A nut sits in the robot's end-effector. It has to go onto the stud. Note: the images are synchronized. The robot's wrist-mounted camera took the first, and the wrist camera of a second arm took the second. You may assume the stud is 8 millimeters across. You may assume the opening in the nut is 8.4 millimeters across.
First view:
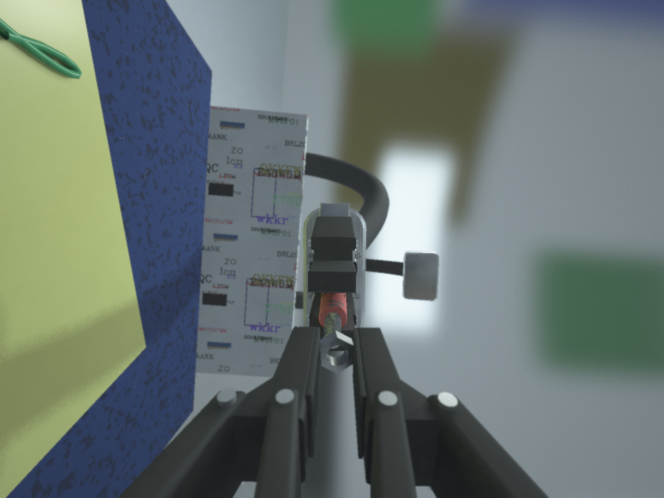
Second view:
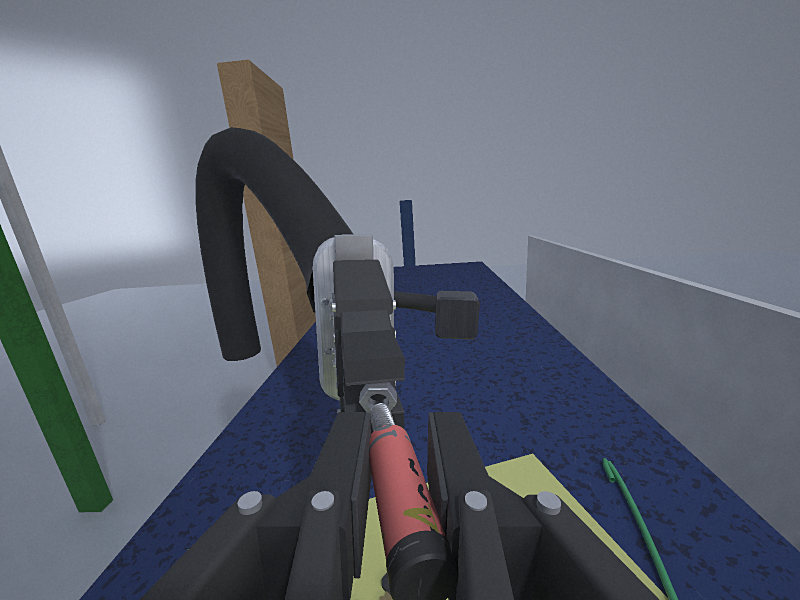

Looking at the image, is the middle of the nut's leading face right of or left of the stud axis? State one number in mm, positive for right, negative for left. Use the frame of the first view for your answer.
1

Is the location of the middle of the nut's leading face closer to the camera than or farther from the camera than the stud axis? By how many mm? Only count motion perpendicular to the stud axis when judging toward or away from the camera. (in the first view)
0 mm

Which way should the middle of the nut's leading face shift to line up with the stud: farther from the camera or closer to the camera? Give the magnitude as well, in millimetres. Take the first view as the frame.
0 mm

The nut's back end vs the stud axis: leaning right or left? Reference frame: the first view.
right

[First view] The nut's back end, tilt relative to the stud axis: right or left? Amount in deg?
7° right

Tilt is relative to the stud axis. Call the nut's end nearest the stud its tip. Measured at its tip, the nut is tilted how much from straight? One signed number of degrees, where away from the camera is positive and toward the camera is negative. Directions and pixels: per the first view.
+9°
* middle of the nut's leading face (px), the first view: (335, 347)
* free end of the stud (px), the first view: (332, 341)
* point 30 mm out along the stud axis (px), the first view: (330, 396)
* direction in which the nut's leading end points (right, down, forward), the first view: [-0.10, -0.14, 0.98]
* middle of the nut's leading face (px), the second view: (378, 403)
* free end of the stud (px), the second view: (379, 412)
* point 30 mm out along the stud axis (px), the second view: (370, 376)
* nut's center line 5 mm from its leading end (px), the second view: (378, 395)
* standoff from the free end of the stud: 4 mm
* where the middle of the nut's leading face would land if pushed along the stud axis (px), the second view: (379, 408)
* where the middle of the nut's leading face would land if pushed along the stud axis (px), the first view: (335, 341)

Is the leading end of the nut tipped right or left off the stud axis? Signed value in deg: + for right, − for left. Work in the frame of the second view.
-11

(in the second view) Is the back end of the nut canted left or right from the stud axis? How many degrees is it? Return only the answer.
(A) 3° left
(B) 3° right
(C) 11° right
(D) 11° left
C
